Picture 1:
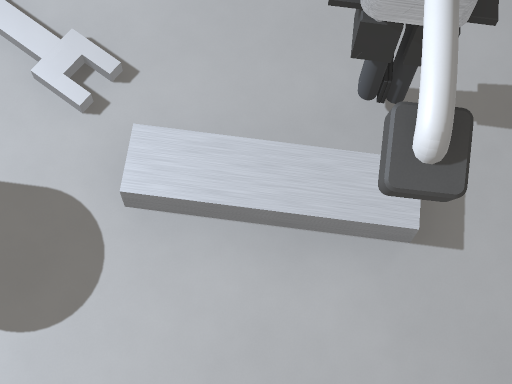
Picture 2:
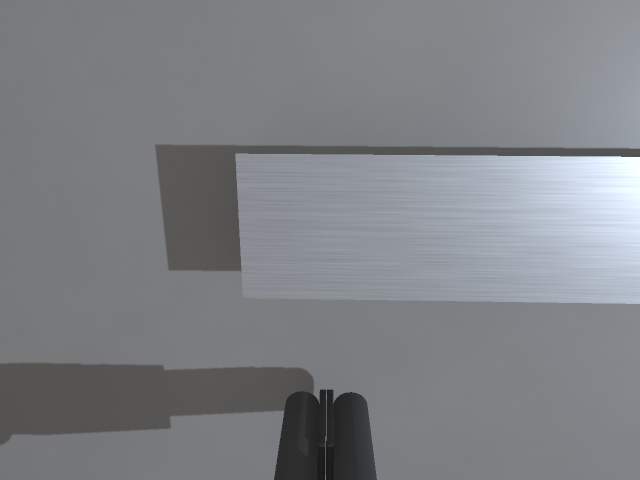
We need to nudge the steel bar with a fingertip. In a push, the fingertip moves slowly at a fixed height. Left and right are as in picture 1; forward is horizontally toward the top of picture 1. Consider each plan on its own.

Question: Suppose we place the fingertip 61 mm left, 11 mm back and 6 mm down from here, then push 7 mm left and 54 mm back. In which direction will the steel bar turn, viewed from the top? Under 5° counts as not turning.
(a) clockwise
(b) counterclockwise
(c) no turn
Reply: c

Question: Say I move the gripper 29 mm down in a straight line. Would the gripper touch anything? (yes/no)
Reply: yes

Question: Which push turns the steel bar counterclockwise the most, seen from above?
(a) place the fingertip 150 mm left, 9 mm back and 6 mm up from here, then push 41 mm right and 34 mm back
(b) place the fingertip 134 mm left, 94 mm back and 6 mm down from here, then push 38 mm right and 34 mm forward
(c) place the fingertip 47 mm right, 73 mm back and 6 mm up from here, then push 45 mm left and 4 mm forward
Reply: (a)

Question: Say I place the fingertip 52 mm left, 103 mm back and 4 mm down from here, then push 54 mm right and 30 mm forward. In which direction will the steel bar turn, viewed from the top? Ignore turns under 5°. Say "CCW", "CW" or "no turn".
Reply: CCW

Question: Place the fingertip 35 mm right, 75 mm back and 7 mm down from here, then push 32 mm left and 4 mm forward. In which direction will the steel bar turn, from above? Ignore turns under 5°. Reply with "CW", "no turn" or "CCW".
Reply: no turn

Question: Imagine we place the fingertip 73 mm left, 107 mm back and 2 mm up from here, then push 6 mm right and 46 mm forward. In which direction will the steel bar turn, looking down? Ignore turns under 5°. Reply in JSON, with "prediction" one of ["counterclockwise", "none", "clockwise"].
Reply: {"prediction": "none"}
